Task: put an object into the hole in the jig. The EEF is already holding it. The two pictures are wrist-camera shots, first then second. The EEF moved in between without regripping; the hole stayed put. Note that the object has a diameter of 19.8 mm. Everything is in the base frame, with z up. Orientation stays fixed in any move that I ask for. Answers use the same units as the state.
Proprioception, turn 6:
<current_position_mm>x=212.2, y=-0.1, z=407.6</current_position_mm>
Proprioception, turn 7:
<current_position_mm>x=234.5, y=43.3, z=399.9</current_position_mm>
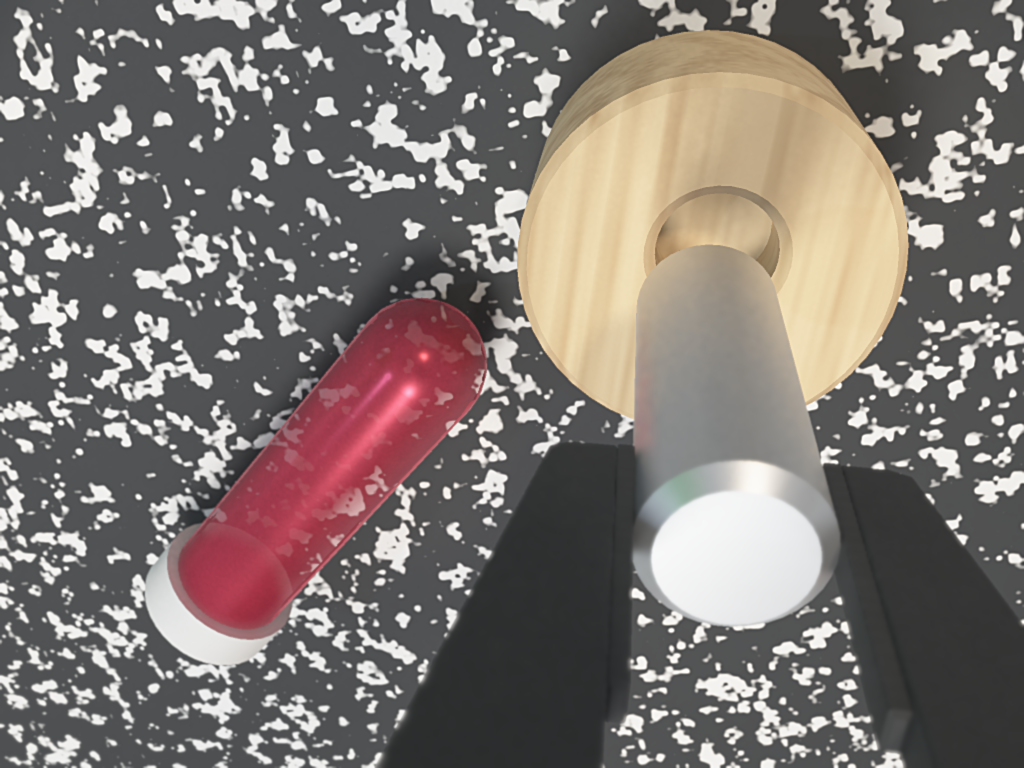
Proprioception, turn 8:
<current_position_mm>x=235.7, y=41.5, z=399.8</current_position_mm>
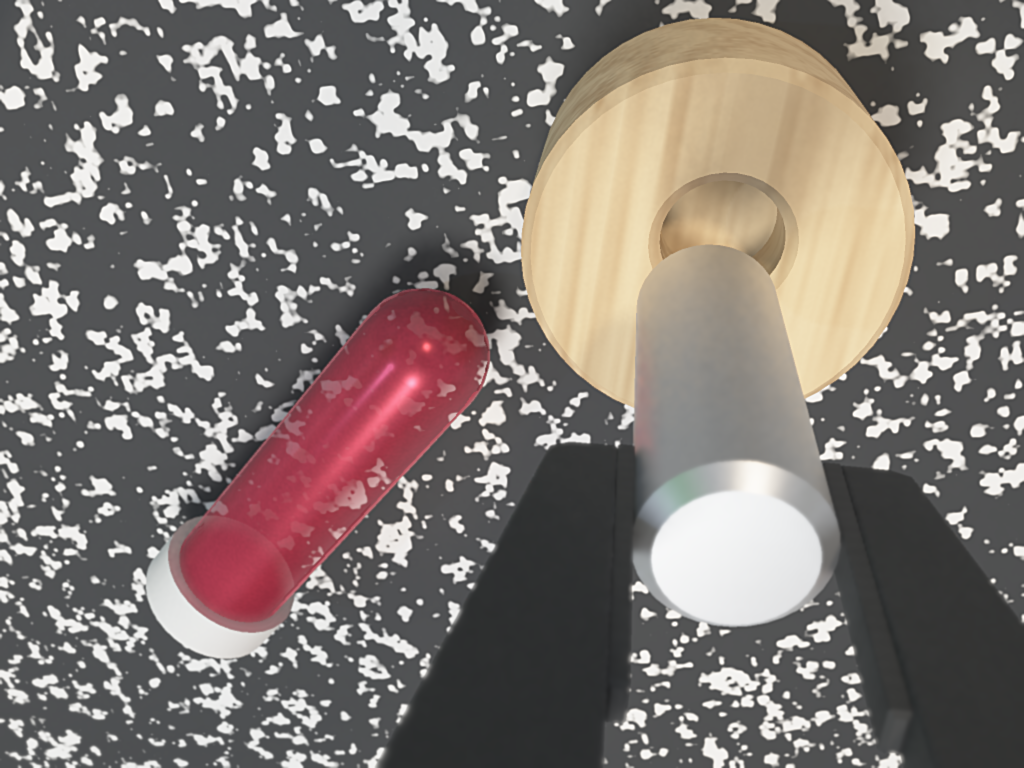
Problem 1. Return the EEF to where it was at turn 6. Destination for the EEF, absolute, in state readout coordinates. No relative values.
x=212.2, y=-0.1, z=407.6
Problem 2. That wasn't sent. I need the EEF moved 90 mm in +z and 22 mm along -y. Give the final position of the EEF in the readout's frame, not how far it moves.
x=235.7, y=19.5, z=489.8
